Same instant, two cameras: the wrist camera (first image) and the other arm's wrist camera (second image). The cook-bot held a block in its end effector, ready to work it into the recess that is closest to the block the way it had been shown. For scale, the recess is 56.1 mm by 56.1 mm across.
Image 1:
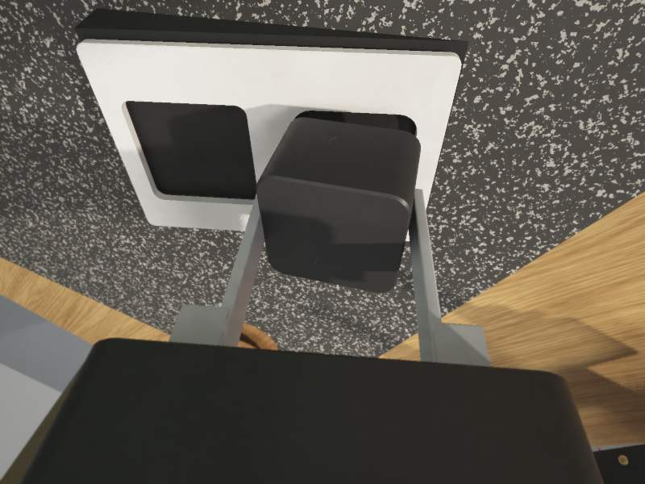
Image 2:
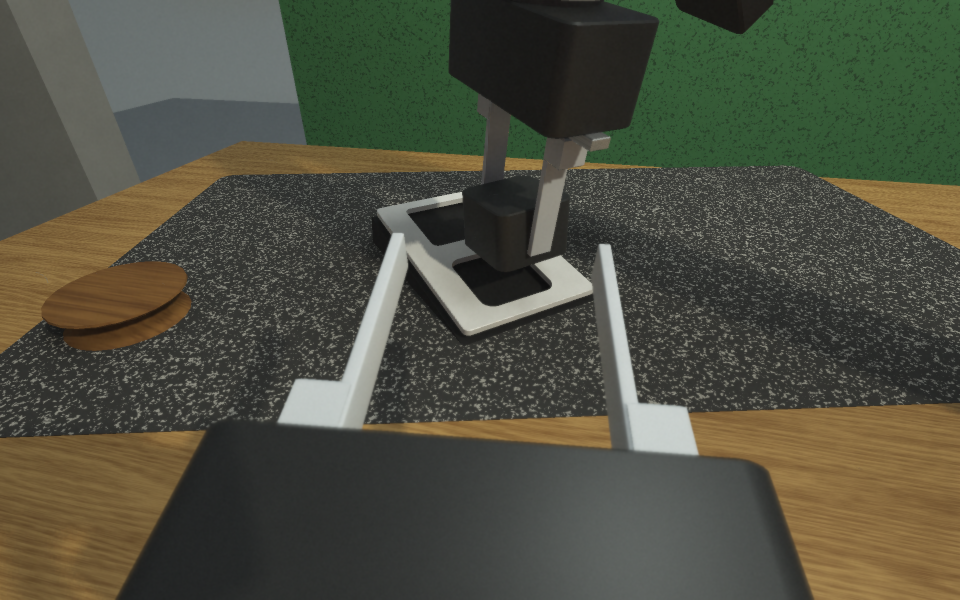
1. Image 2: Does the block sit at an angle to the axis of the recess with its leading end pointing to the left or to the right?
right
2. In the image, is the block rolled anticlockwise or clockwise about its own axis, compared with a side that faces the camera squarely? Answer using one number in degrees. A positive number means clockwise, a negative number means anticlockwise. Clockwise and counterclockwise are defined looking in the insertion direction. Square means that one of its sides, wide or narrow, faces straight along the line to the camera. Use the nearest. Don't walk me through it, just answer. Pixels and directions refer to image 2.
-33
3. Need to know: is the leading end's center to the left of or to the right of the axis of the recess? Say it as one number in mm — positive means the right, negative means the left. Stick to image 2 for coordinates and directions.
7
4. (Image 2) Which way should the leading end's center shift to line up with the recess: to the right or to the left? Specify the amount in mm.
left, 7 mm
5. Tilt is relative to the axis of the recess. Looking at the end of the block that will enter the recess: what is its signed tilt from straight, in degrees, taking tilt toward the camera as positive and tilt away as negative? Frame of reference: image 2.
6°
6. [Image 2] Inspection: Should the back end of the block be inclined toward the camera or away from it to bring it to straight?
The back end should be inclined 6° toward the camera.
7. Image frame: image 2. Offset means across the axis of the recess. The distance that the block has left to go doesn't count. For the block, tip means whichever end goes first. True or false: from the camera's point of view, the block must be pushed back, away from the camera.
False
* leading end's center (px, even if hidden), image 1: [350, 177]
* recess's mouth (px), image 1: [351, 166]
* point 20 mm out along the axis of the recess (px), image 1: [350, 192]
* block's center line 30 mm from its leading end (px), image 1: [335, 225]
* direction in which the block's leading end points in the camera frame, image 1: [0.24, -0.72, 0.65]
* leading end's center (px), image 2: [514, 247]
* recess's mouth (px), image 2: [501, 274]
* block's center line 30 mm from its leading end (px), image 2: [514, 205]
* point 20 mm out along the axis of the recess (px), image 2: [504, 250]
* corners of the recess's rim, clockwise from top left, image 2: [447, 261], [513, 244], [557, 286], [486, 309]
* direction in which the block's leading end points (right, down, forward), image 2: [0.04, 0.83, 0.55]
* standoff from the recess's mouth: 20 mm
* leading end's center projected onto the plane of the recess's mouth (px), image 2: [511, 270]
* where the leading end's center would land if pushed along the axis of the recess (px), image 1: [352, 151]
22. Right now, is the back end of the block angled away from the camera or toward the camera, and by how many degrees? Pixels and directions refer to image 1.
Away from the camera, 2 degrees
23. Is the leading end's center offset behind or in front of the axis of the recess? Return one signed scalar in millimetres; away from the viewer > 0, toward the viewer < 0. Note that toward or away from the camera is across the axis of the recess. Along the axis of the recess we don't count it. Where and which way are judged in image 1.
-8
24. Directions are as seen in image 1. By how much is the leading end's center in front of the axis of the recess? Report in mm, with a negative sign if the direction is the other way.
8
